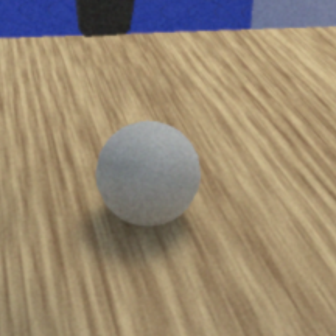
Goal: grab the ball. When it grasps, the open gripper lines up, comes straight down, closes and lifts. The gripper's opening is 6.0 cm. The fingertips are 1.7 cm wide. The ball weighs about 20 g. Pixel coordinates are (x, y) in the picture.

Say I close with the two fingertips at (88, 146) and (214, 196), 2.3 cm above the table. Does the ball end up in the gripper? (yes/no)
yes
